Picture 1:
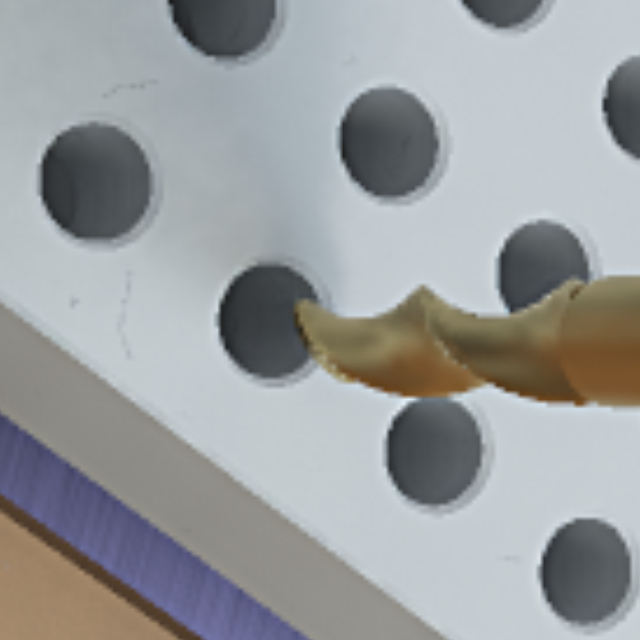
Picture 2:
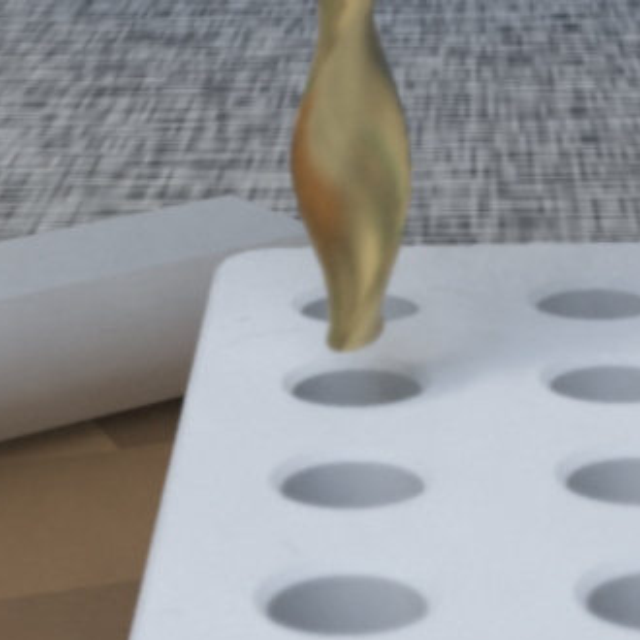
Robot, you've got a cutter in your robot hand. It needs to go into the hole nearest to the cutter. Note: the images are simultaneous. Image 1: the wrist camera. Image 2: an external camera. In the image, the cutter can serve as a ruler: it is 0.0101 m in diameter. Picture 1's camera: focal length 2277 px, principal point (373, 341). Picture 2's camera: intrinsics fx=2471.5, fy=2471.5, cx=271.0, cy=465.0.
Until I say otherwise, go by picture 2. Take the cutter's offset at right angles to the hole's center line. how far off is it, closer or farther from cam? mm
closer, 4 mm
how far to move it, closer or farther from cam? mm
farther, 4 mm
